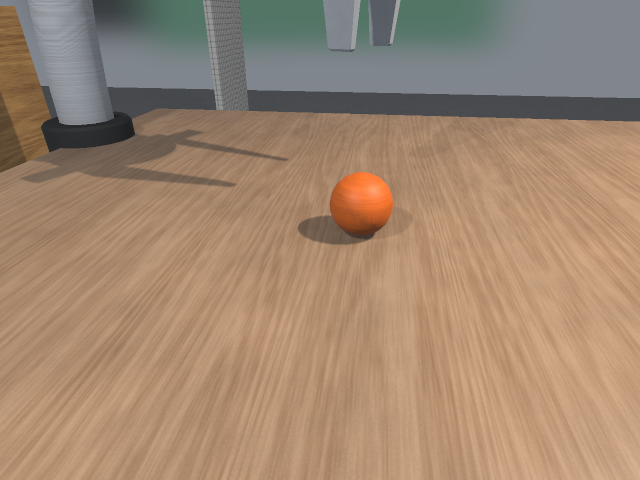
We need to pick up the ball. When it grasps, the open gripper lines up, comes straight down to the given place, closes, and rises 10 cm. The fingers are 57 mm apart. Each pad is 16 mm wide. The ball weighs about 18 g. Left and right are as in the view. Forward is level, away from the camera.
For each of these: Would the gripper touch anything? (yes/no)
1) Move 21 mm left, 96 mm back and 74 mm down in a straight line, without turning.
yes
